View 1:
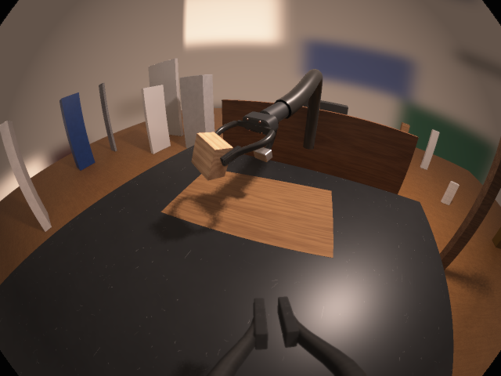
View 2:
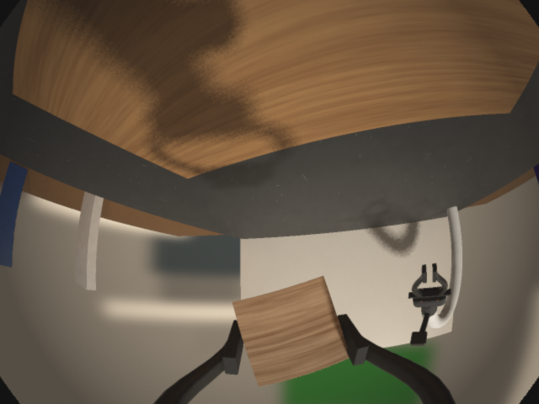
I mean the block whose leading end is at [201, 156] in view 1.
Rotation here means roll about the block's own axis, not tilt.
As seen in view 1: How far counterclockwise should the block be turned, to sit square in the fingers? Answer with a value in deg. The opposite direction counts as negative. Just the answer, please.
15
